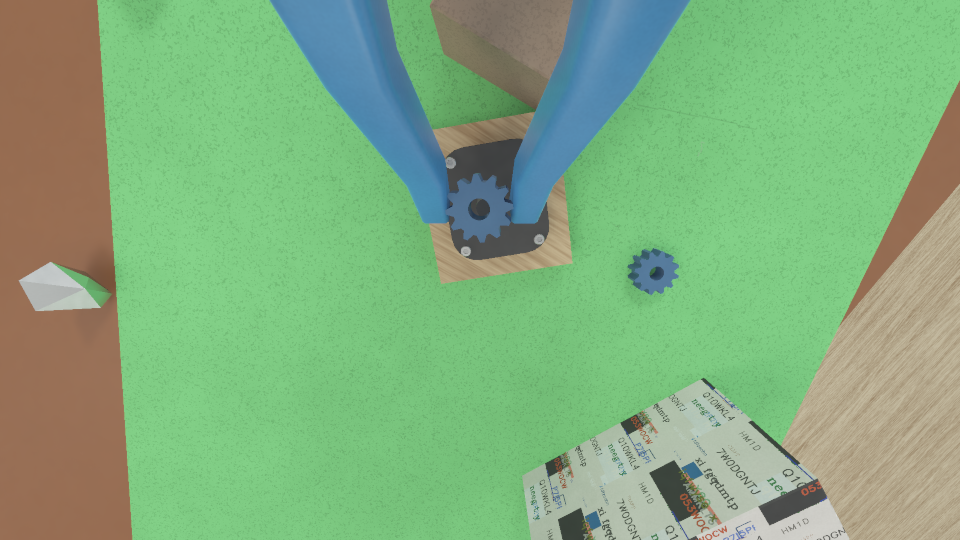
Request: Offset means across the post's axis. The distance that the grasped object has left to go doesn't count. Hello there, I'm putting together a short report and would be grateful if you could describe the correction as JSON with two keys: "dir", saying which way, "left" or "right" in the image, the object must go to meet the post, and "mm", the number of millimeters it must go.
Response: {"dir": "right", "mm": 1.6}
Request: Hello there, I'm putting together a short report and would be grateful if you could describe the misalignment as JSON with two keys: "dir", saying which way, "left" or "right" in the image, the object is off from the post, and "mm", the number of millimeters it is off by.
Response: {"dir": "left", "mm": 1.6}
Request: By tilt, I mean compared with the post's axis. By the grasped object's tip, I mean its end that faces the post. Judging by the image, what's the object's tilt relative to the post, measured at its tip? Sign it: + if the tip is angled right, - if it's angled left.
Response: 5°
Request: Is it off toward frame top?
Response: Yes
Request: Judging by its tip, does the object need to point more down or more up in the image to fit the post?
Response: down
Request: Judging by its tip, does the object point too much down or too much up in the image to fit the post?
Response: up
